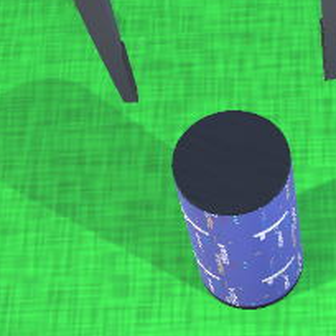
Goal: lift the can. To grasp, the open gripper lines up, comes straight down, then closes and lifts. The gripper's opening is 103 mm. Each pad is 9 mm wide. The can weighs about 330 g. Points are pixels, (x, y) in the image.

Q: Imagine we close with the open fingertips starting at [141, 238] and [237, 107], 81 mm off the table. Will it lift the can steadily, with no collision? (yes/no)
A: no
